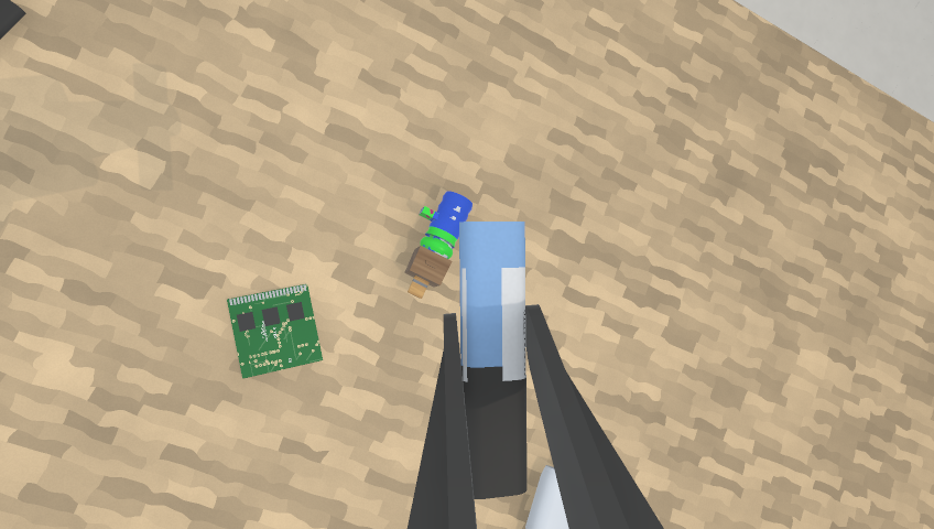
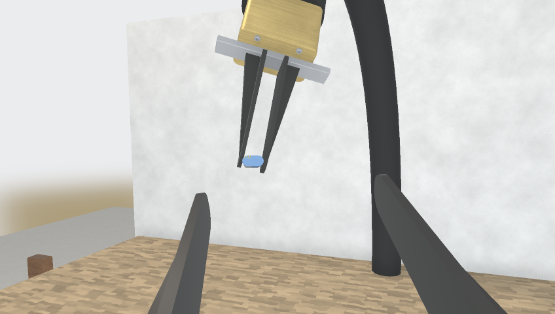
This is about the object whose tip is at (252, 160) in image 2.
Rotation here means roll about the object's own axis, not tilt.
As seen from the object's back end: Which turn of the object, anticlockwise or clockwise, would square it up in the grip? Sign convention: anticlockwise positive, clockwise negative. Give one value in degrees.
14
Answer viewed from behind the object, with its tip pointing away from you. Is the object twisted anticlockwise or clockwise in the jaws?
Clockwise
